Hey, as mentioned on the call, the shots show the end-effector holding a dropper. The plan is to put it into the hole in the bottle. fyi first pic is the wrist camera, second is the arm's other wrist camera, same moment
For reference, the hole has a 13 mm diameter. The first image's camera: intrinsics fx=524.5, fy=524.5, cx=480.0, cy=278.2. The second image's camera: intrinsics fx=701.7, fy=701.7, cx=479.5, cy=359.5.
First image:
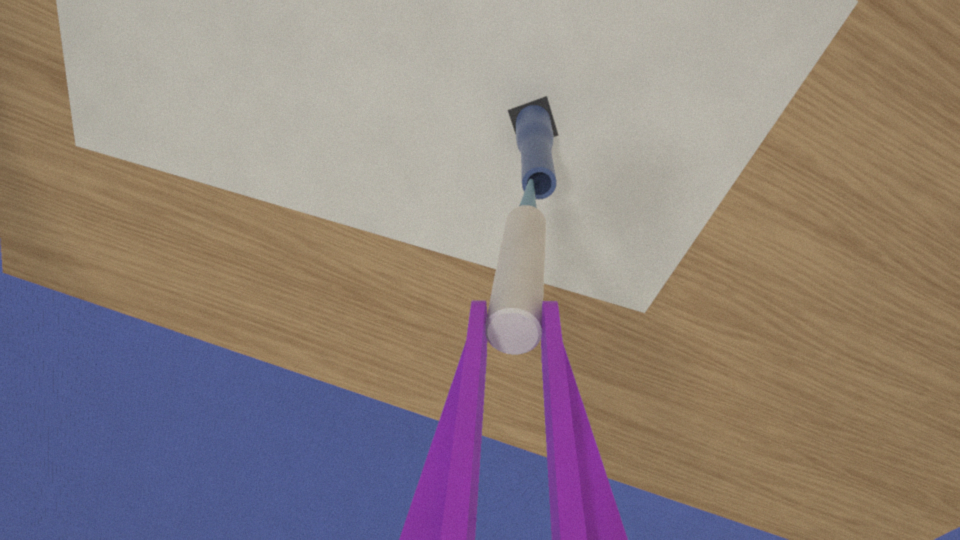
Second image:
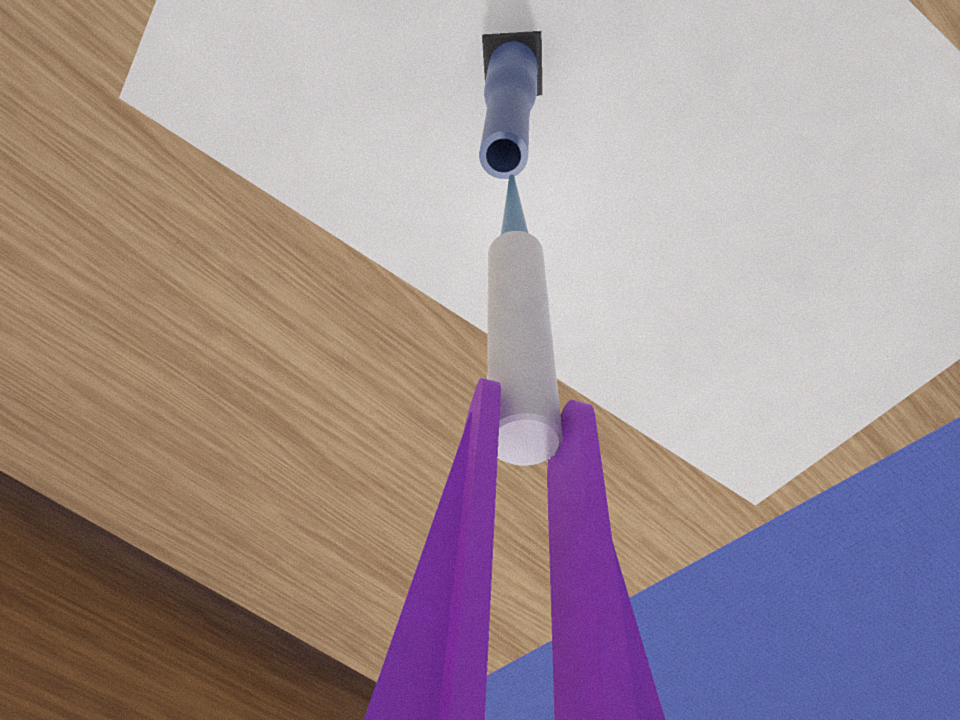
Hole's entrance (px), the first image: [539, 183]
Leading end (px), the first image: [530, 181]
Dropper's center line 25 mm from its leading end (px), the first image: [528, 199]
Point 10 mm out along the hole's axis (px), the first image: [539, 191]
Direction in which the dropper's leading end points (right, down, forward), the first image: [0.12, -0.51, 0.85]
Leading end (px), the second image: [511, 177]
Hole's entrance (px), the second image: [503, 155]
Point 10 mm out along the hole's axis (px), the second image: [502, 166]
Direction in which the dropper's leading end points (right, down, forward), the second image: [0.01, -0.65, 0.76]
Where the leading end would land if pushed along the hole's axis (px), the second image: [512, 169]
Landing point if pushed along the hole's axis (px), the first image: [530, 176]
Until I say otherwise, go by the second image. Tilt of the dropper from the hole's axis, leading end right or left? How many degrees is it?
3 deg left
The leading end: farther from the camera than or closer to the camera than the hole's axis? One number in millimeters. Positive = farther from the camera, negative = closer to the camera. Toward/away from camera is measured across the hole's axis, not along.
5.0
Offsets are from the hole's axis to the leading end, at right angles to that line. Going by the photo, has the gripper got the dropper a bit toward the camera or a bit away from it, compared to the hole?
A bit away from the camera, 5.0 mm.
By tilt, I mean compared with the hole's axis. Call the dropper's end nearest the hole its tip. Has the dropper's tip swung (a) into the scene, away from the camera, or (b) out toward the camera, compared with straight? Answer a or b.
b
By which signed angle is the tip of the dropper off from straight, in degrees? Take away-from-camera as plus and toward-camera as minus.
-3°
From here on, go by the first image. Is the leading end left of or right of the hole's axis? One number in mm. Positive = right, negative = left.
-4.1
